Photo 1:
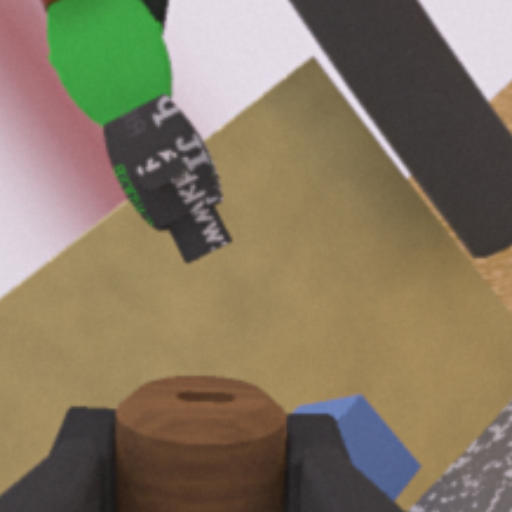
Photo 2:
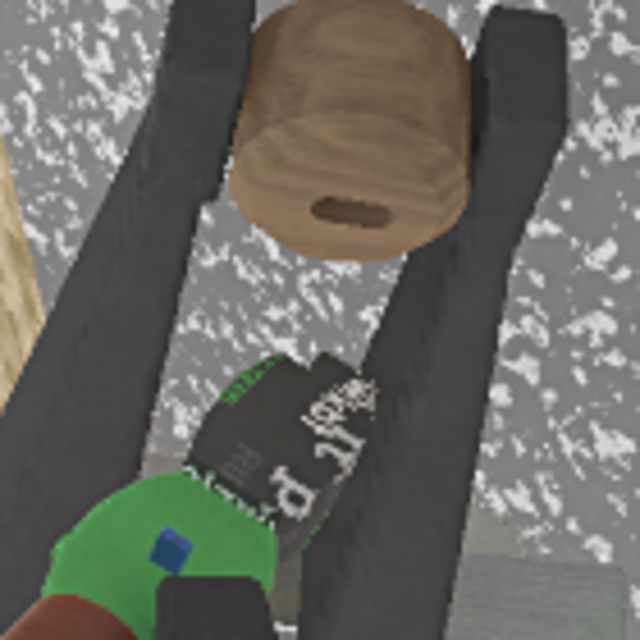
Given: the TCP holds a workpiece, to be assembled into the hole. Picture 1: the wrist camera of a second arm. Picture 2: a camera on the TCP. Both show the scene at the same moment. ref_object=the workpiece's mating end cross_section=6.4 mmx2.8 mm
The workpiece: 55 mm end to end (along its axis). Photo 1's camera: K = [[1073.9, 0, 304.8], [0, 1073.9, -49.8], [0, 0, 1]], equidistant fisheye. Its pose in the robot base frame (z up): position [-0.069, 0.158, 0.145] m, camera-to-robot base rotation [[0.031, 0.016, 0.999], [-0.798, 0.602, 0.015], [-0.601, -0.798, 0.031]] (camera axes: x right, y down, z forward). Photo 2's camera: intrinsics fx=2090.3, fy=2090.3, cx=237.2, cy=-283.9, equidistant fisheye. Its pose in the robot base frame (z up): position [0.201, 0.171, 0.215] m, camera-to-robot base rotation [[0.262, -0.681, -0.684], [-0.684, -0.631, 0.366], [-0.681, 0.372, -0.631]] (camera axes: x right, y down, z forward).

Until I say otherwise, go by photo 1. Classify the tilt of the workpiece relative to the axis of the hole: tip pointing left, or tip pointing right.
Right
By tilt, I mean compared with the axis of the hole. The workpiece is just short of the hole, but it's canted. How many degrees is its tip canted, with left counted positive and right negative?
-29°
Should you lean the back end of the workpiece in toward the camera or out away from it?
toward
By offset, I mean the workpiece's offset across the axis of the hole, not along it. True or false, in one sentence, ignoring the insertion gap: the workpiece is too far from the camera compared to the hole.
True, it is too far from the camera.
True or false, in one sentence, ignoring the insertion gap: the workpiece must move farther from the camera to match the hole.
False, it must not move farther from the camera.
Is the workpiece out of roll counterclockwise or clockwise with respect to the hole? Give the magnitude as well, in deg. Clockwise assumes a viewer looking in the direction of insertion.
3° clockwise
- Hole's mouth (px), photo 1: (206, 396)
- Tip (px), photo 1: (209, 253)
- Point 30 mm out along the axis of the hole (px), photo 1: (212, 156)
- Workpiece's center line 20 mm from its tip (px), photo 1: (136, 108)
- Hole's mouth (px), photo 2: (352, 213)
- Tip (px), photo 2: (346, 377)
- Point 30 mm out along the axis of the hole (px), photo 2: (333, 518)
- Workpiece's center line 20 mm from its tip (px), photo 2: (218, 518)
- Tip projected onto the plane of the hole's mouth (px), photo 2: (357, 200)
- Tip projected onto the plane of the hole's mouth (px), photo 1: (206, 391)
